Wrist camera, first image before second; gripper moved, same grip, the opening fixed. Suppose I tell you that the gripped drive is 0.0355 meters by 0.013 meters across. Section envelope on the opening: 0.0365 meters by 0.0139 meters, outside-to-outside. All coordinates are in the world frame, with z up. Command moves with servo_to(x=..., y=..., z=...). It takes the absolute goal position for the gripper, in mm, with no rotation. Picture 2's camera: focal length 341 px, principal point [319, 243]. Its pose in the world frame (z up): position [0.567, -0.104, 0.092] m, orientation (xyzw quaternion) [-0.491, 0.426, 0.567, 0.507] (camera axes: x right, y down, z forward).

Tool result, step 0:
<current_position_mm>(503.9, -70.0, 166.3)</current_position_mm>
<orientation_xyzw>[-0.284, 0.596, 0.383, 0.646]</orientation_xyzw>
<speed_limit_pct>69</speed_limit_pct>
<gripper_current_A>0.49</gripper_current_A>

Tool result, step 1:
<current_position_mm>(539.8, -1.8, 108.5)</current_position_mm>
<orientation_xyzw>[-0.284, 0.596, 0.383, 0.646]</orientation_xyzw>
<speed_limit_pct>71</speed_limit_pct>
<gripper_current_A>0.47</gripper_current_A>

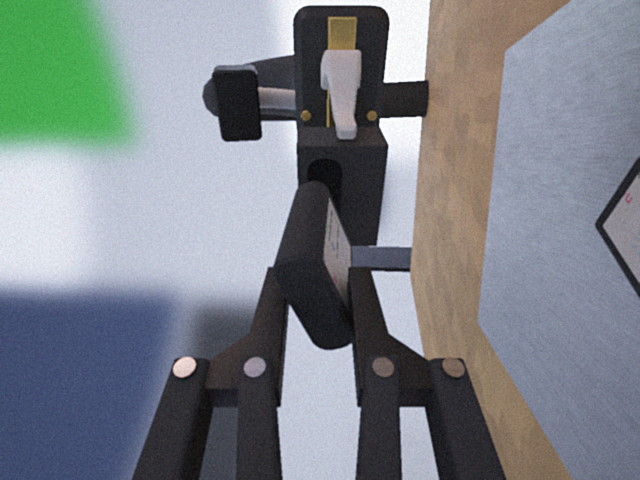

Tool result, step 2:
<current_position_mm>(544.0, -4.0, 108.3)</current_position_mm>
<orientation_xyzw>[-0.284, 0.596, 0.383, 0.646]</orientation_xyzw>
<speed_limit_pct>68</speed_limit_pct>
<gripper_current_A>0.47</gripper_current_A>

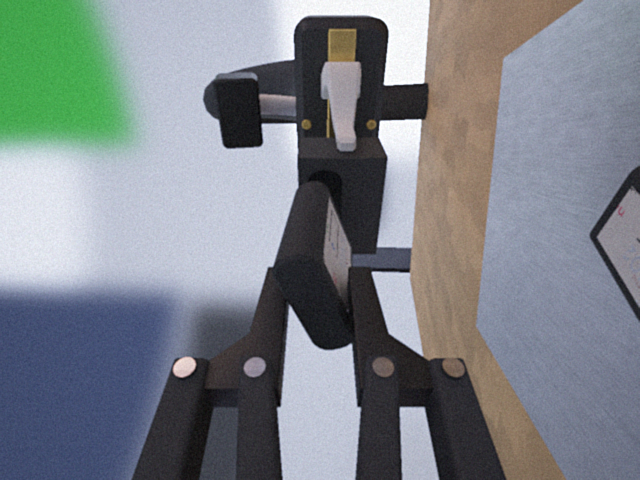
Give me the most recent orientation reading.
[-0.284, 0.596, 0.383, 0.646]
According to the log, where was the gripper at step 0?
(503.9, -70.0, 166.3)
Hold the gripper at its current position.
servo_to(x=544.0, y=-4.0, z=108.3)
